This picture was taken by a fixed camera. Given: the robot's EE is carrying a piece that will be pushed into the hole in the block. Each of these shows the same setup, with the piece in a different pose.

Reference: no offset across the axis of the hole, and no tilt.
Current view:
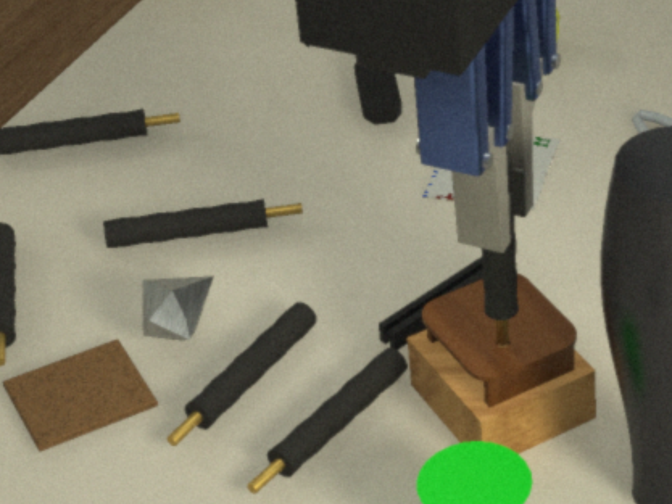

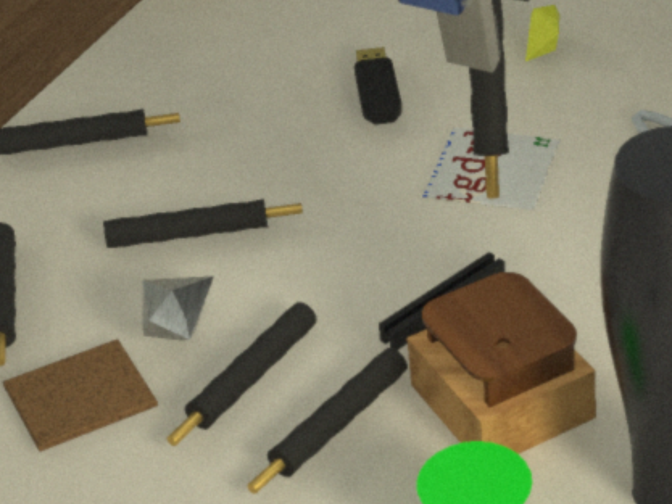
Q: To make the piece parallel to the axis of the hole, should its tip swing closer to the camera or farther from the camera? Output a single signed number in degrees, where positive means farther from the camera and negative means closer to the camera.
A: 28
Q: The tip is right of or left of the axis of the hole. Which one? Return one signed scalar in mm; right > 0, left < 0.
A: -1
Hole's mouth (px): (502, 342)

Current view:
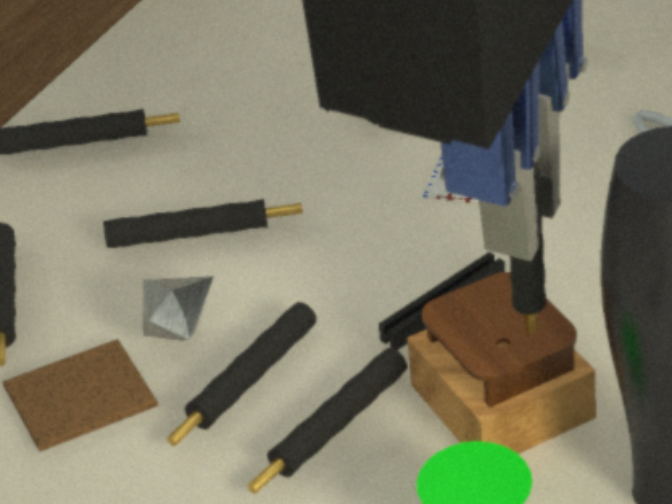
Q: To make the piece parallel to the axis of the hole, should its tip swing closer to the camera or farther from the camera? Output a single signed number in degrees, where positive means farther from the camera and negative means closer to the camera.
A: -9
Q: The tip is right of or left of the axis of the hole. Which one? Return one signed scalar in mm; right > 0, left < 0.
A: 9
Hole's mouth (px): (502, 342)

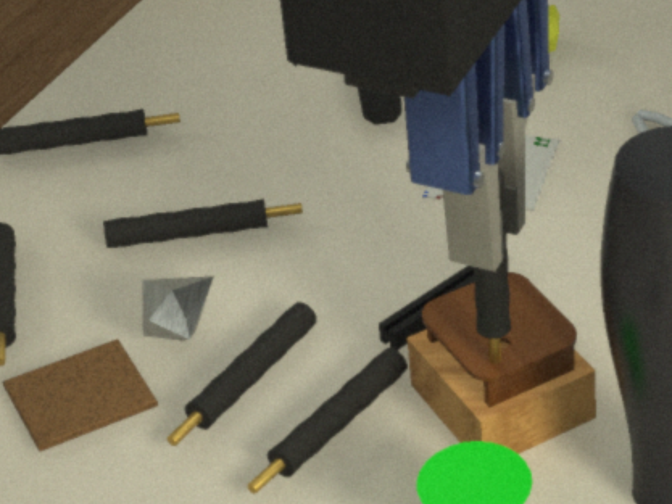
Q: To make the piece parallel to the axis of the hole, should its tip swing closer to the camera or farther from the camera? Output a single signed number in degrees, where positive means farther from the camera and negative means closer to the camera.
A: 0
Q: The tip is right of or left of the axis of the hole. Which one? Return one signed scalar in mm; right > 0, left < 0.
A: -3
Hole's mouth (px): (502, 342)

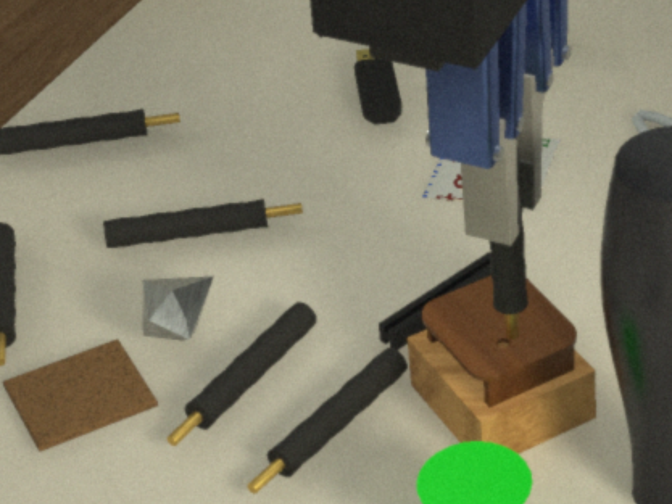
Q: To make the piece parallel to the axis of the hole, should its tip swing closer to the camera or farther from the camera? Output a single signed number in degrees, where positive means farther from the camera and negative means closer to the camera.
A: 1
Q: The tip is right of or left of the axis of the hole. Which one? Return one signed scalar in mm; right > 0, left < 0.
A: 3
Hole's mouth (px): (502, 342)

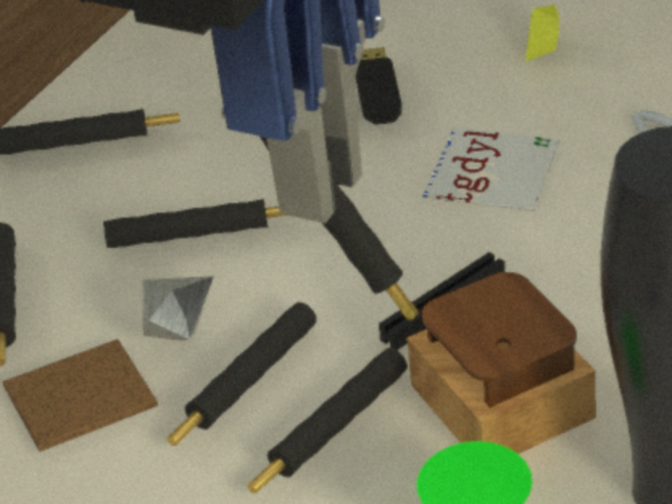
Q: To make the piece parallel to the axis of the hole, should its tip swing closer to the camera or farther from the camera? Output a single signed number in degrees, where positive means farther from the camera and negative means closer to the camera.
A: 16
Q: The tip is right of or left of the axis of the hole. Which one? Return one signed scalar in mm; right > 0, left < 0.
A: -27
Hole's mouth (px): (502, 342)
